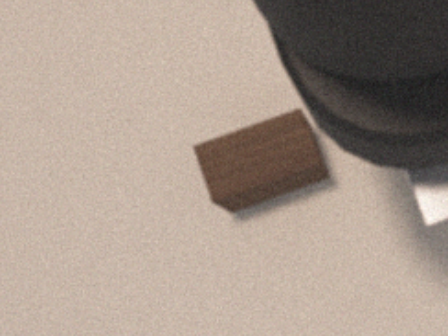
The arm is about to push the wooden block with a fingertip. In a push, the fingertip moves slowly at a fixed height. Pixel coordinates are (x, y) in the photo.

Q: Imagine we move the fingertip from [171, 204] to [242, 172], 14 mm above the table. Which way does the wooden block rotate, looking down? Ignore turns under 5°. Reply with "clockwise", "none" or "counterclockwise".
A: none
